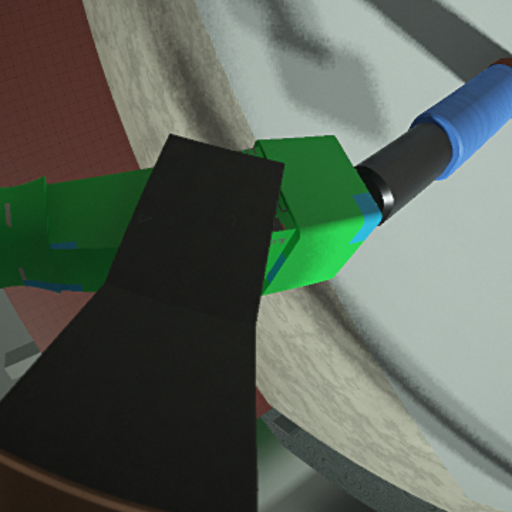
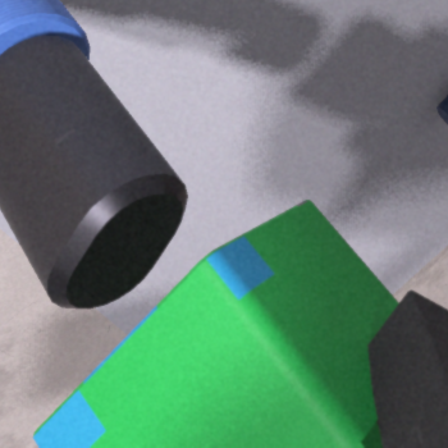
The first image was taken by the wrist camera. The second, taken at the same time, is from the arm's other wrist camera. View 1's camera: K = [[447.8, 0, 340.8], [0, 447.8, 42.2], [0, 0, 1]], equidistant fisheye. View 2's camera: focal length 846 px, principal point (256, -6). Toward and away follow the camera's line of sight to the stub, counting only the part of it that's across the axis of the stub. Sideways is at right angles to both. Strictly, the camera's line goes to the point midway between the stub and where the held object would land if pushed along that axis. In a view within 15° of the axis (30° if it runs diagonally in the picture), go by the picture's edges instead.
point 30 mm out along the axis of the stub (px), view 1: (257, 271)
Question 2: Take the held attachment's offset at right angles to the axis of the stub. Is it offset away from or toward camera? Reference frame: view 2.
Away
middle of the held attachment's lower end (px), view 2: (179, 308)
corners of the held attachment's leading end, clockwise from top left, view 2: (207, 251), (313, 194), (159, 349), (24, 441)
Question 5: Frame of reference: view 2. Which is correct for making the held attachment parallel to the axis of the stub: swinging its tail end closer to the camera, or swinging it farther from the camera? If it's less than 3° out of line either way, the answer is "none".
closer
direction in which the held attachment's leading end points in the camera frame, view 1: [0.81, 0.05, 0.58]
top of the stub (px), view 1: (362, 200)
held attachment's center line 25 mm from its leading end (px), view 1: (223, 226)
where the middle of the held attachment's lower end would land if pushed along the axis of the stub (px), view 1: (356, 193)
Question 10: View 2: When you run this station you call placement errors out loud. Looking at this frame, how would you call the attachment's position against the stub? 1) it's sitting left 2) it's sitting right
2
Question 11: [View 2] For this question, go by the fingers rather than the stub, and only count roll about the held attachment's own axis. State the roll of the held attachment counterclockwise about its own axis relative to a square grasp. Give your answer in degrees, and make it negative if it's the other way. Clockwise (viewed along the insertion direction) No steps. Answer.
2
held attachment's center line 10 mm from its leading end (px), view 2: (245, 396)
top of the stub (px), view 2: (126, 252)
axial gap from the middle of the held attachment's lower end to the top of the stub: 7.6 mm
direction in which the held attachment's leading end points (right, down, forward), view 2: [-0.64, -0.69, 0.32]
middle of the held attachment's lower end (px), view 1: (332, 209)
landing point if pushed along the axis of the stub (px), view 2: (141, 252)
